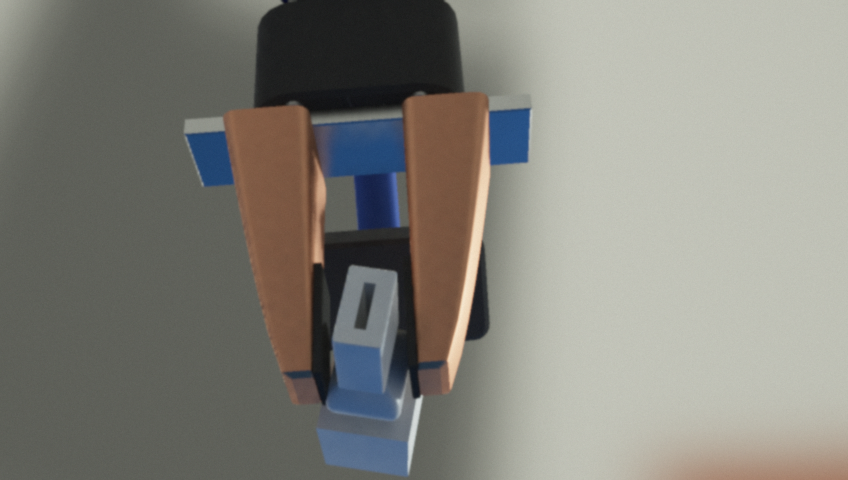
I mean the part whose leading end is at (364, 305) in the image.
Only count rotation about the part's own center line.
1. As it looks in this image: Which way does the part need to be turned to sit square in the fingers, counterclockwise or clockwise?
Counterclockwise
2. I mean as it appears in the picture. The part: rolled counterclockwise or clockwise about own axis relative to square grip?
Clockwise
